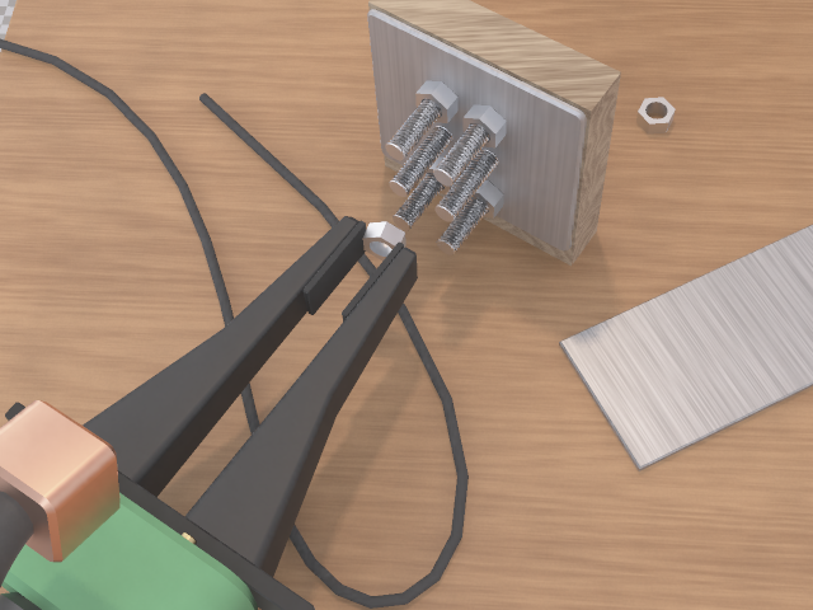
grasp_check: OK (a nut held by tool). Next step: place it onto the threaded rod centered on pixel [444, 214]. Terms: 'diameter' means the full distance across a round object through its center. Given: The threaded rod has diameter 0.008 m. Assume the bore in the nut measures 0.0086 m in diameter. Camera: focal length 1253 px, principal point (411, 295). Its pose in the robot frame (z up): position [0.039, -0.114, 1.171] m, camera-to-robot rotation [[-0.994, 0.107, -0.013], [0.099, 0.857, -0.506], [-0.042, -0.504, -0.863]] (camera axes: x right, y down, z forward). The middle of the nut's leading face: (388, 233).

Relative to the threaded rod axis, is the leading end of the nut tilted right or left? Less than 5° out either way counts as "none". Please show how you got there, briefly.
Leading end at (388, 233)
10 mm back along its center line: (377, 256)
If it were straight, that would be at (371, 254)
The difference has a component of 7.0 px right
At about 2.97 px/mm, that's 7.0 / 2.97 = 2.4 mm
Its back end leans asin(2.4 / 10) = 14° that way, so its leading end points left
Answer: Left

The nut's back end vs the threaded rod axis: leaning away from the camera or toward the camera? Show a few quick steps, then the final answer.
If it were straight, the nut would be seen about 65° from end-on
It's seen about 59° from end-on
Its back end leans 65 - 59 = 6° toward the camera, so its leading end points away from the camera
Answer: Toward

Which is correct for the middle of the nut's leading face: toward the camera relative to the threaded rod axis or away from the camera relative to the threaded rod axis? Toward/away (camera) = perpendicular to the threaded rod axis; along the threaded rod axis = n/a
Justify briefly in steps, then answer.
Leading end at (388, 233), threaded rod at (444, 214)
Gap along the axis ≈ 15.5 mm
Pushed straight on, it lands at (413, 201)
Its miss has a component of 9.2 px away from the camera
Scale that way ≈ 1.32 px/mm
Offset = 9.2 / 1.32 = 7.0 mm
Answer: Away

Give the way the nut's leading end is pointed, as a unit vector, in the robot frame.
[-0.42, -0.91, -0.02]

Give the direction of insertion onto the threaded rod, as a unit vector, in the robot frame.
[-0.65, -0.76, 0.00]

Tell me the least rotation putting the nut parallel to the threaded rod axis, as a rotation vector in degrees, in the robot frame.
[-1, 1, -15]
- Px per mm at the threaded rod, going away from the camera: 1.3
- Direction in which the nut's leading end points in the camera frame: [0.33, -0.81, 0.48]
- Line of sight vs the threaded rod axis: 63°
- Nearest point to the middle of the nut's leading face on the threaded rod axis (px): (418, 246)
